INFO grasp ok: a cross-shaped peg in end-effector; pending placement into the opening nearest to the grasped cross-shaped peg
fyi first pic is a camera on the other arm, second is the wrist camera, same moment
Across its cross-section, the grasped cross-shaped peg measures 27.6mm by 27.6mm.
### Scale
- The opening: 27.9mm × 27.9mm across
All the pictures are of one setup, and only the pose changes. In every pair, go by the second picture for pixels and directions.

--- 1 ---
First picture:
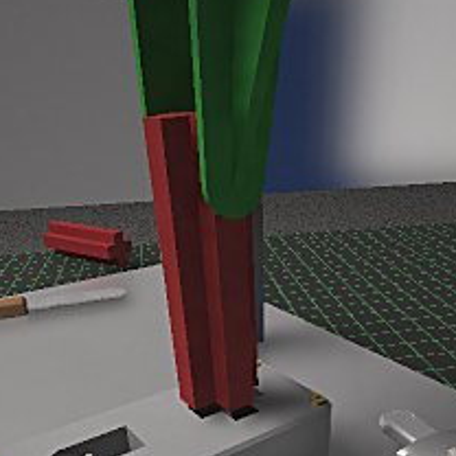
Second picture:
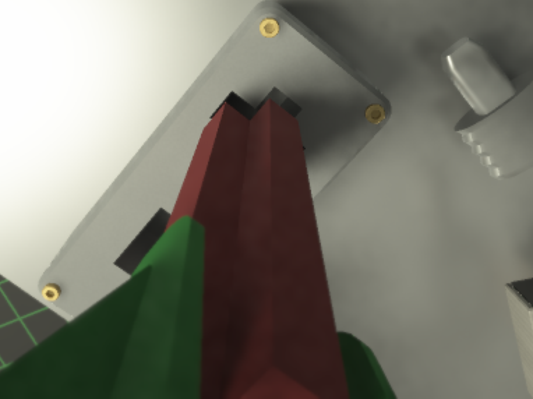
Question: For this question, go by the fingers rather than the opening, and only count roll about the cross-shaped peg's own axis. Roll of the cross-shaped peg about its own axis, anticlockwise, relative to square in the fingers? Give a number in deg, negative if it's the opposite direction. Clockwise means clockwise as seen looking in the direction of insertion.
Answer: 0
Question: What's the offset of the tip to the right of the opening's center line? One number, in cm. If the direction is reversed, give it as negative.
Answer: -0.1
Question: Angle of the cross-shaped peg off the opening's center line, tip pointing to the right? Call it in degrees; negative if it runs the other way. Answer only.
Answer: 1

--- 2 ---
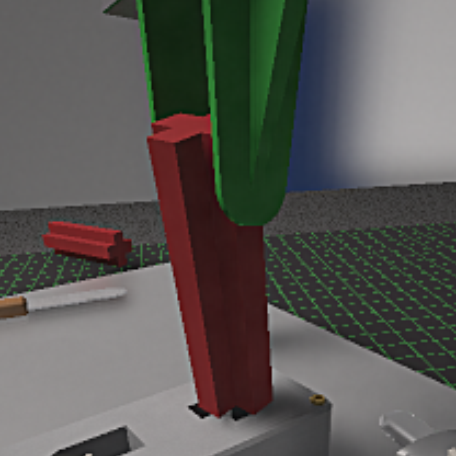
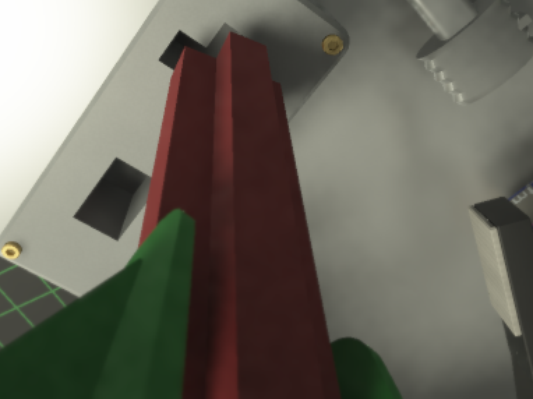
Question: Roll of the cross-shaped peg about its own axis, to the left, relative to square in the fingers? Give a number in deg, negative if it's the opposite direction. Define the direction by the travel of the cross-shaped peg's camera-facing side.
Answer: 12
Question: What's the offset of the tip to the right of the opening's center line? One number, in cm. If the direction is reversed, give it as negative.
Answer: 0.4
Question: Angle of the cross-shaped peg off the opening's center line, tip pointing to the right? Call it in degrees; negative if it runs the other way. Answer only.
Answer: -1

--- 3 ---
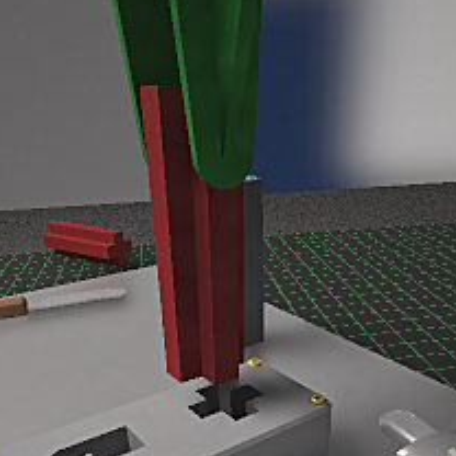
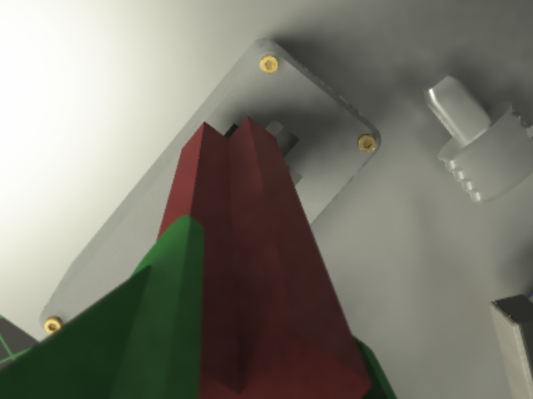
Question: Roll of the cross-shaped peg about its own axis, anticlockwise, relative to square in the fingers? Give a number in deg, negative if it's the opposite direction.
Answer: 0
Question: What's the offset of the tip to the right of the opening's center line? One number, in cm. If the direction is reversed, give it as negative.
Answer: -0.8
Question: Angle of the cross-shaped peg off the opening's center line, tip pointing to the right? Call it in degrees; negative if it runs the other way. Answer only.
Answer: -2

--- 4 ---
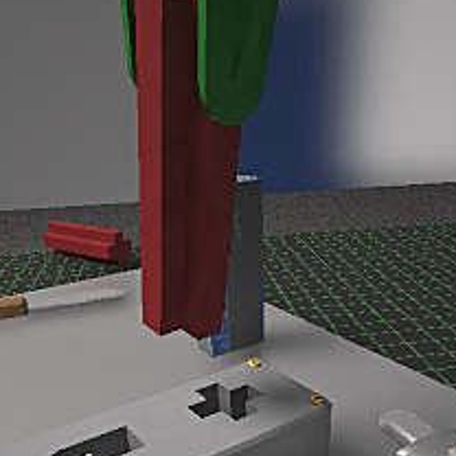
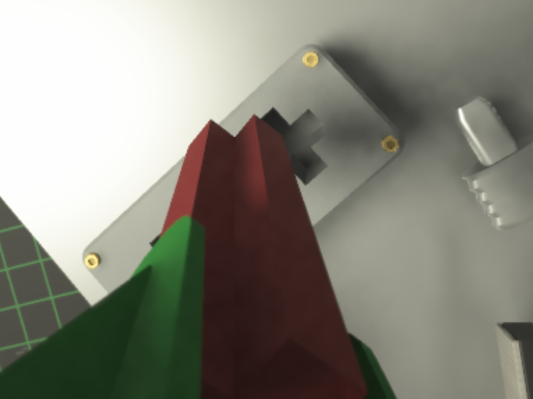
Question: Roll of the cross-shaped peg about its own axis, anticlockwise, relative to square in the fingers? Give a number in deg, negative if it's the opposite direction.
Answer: 0
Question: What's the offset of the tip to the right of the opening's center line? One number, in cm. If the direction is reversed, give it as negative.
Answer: -1.3
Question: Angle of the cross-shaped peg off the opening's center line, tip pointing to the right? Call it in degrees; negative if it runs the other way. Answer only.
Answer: -9

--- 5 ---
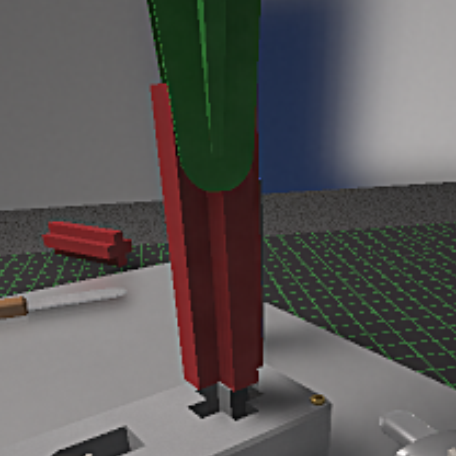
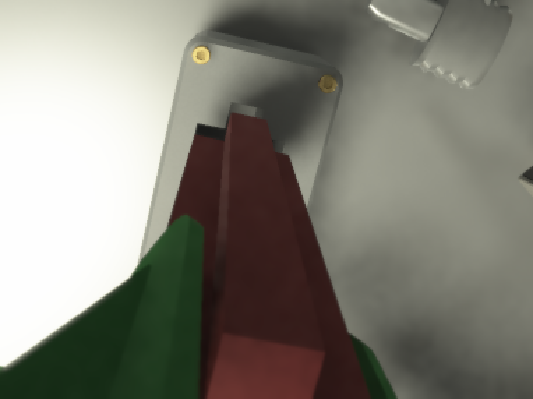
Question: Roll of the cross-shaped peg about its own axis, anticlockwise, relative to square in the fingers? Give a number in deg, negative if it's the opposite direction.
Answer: 26
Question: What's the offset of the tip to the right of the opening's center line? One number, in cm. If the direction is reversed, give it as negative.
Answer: 0.0
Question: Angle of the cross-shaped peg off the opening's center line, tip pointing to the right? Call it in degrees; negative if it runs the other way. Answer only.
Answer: 0

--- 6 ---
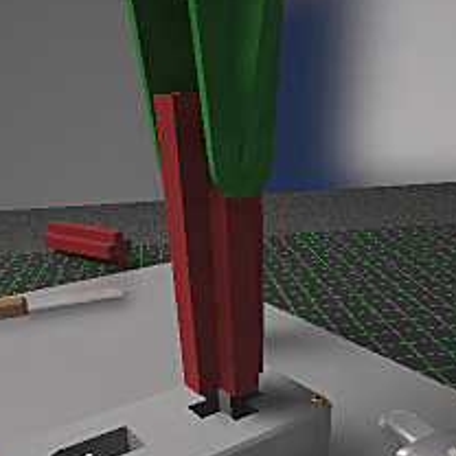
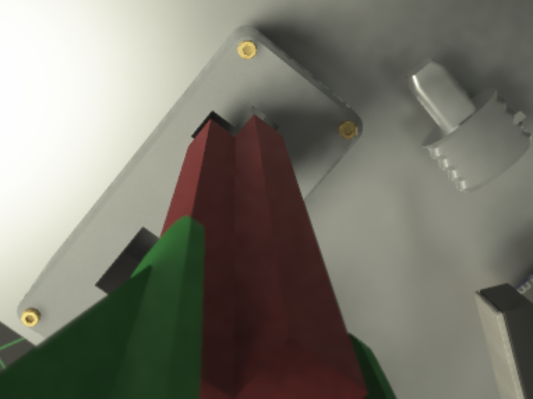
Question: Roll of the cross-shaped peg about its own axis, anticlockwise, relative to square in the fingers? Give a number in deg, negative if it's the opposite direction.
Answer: 0
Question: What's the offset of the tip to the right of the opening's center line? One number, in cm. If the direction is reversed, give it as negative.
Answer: 0.0
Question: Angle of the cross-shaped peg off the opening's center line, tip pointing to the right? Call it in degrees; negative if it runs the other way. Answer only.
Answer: 0
